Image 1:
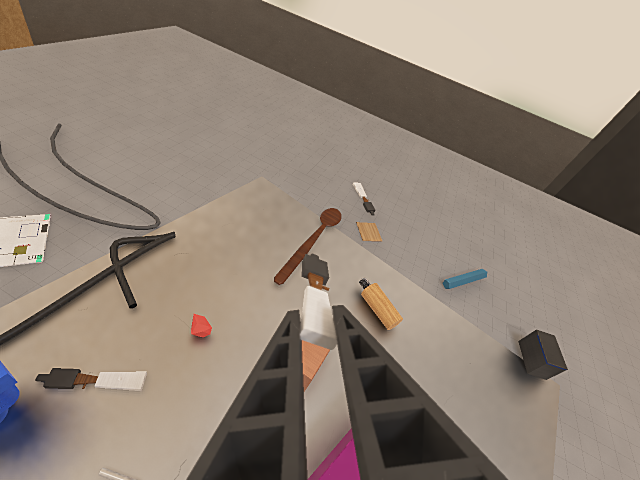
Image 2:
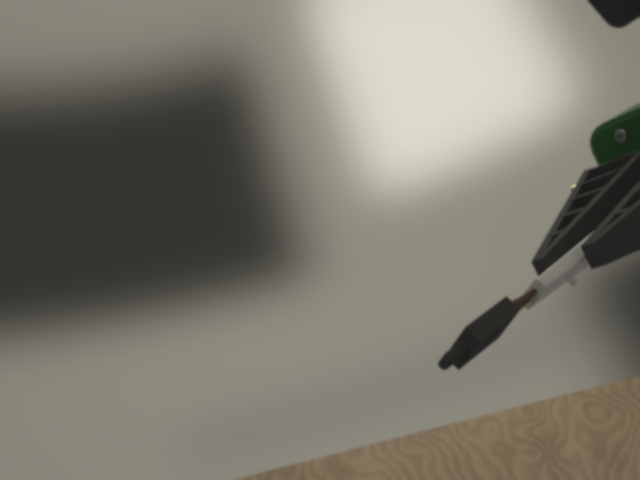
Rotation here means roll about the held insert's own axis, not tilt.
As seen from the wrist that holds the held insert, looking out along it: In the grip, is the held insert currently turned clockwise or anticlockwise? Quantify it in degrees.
29.2° clockwise
